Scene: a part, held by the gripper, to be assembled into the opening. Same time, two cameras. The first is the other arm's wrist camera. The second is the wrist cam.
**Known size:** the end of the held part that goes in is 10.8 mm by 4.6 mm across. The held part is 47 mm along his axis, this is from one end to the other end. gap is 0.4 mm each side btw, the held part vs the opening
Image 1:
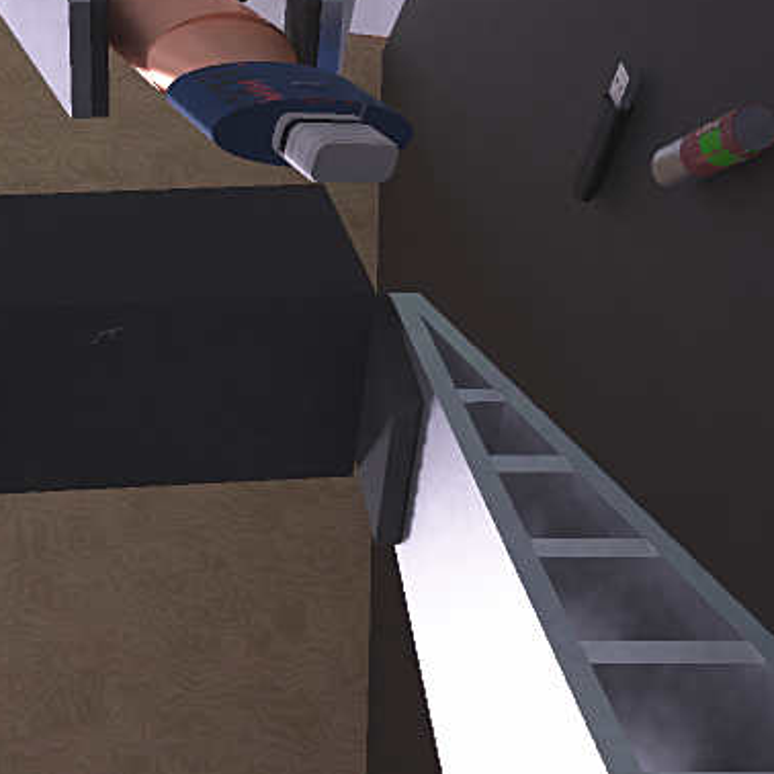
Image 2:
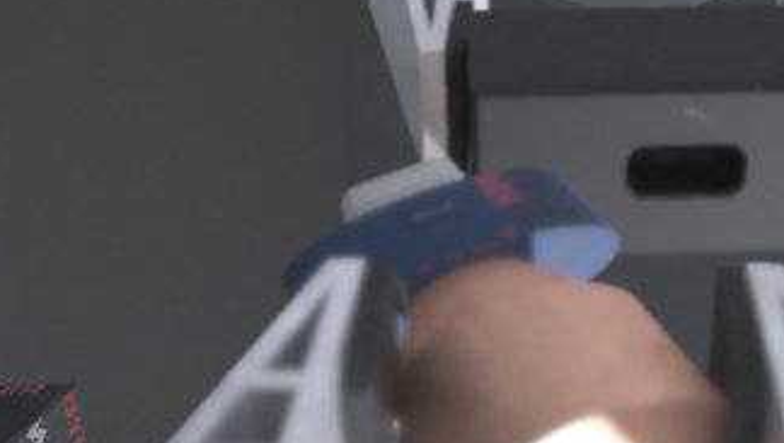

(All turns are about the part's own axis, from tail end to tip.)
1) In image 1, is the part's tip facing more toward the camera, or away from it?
Toward

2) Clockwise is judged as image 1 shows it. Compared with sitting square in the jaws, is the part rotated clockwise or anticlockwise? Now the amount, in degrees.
11 degrees clockwise

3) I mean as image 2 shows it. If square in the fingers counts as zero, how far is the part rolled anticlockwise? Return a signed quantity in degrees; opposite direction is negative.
11

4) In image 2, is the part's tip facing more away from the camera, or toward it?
Away
